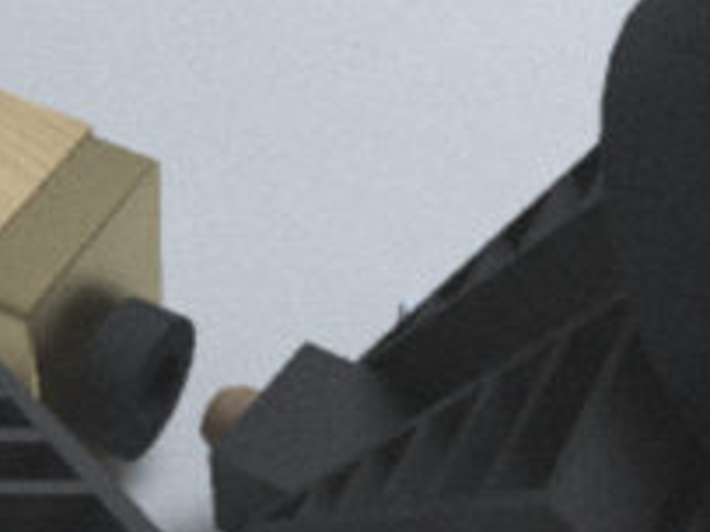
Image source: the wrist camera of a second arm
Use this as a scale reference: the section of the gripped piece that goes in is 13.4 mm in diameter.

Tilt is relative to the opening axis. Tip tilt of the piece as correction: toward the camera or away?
As correction, the tip should be tilted 8° toward the camera.
